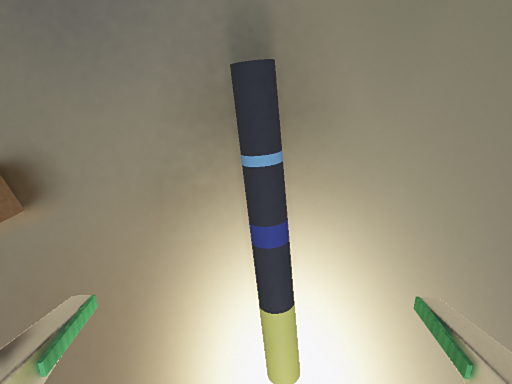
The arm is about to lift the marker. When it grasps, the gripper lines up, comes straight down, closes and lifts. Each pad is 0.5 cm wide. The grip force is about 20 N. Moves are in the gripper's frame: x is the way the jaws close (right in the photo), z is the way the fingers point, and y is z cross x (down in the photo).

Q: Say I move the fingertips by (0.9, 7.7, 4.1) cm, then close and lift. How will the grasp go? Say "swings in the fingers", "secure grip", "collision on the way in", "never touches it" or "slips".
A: never touches it

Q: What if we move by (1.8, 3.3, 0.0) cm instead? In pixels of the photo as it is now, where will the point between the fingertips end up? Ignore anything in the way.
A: (306, 382)
